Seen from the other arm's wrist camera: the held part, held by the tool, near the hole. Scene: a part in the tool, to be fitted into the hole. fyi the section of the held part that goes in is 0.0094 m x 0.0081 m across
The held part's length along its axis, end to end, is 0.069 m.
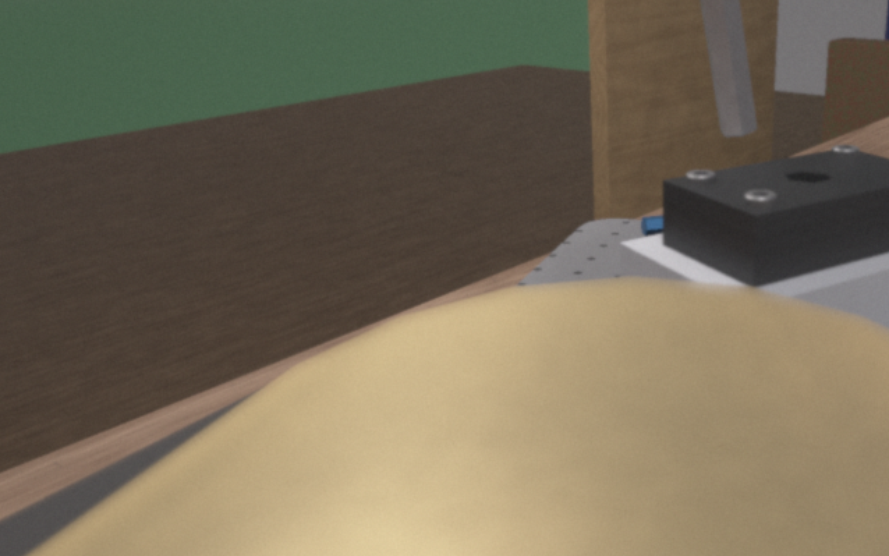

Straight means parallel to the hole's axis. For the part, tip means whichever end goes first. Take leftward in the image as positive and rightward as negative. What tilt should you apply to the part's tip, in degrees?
10°

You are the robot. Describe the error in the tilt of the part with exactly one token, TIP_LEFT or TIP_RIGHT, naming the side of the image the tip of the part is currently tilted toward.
TIP_RIGHT

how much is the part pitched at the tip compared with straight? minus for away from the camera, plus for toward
-6°

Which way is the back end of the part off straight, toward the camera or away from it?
Toward the camera, by 6°.

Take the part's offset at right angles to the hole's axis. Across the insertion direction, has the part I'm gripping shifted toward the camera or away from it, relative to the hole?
It has shifted away from the camera.

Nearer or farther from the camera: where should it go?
nearer

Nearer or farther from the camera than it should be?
farther

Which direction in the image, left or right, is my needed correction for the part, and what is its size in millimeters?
Right, 15 mm
